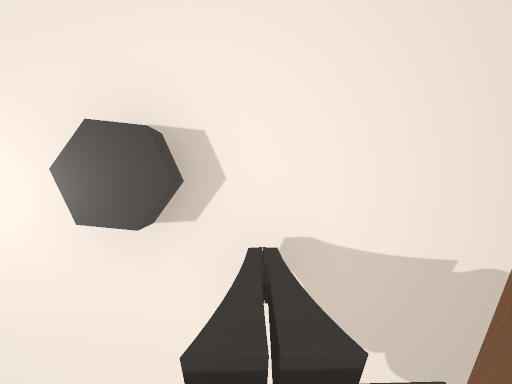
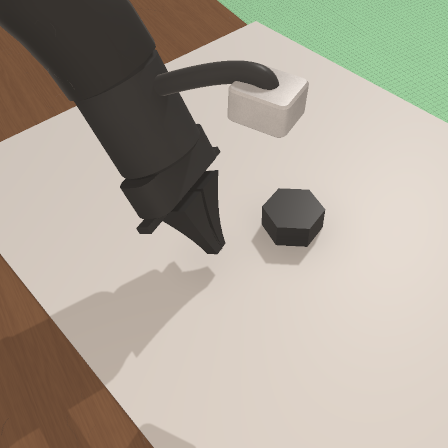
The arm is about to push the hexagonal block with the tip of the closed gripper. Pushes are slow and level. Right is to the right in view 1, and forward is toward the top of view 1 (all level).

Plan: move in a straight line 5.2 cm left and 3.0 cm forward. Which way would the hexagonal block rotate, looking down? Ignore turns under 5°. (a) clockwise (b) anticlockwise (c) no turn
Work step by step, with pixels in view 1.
The push goes from [262, 255] to [150, 193].
In view 1, it goes mostly left.
The center of mass is at [122, 175]. Projected to the push's height, it's at [117, 175].
The push's line passes through the center of mass.
Pushing left, through the center of mass, slides it with almost no turn.
Answer: c
